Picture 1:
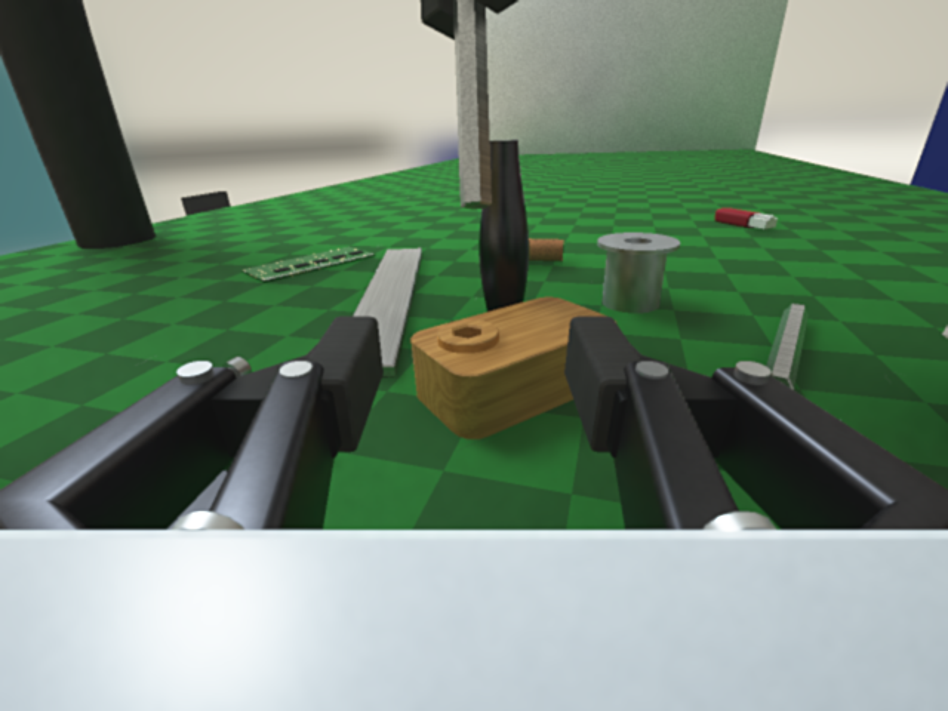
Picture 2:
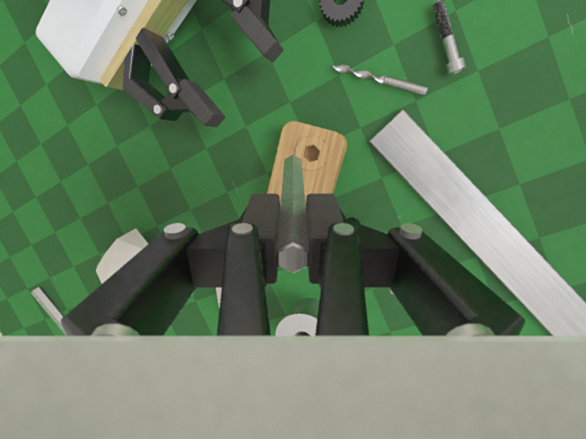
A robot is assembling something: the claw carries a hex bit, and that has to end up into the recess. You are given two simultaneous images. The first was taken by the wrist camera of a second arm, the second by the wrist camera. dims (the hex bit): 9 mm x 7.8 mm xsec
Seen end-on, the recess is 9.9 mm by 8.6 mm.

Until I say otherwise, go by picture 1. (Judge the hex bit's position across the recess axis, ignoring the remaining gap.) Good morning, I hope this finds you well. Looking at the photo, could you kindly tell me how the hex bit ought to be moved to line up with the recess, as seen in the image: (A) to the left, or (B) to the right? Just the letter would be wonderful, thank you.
A

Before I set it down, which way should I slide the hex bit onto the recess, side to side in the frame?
Left

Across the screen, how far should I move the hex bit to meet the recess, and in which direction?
4 mm to the left

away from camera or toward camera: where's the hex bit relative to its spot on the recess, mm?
away from camera, 2 mm

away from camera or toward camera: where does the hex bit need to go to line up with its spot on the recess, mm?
toward camera, 2 mm

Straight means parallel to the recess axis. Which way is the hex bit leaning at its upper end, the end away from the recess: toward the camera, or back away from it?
Back away from it

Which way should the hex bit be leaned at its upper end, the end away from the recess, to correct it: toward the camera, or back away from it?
Toward the camera

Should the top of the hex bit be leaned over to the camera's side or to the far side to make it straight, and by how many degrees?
To the camera's side, 21 degrees.
